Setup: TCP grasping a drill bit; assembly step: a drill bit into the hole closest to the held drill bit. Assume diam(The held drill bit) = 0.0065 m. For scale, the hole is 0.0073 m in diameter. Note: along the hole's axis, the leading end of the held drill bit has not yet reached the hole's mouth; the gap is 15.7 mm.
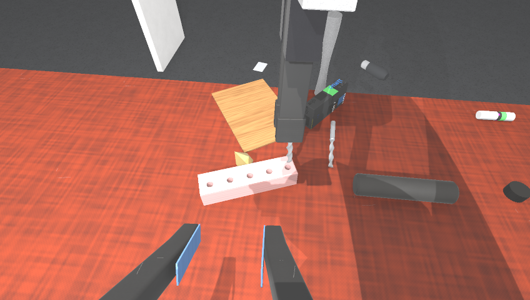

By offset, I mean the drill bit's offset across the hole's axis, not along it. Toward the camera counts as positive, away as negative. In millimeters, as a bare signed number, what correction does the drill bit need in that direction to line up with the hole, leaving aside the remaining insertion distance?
-3.4
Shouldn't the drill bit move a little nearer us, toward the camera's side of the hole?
No
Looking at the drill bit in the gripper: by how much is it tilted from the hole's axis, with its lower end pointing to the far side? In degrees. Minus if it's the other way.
12
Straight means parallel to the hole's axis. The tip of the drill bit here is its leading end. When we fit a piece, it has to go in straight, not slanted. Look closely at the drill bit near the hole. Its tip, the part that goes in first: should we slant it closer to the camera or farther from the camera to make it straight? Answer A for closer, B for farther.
A
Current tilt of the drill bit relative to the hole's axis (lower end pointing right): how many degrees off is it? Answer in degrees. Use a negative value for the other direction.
2
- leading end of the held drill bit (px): (289, 161)
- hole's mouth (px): (287, 167)
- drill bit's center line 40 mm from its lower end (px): (289, 142)
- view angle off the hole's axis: 36°
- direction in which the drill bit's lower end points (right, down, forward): [0.05, 0.49, 0.87]
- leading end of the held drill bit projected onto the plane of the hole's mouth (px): (288, 169)
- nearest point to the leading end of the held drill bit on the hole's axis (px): (288, 158)
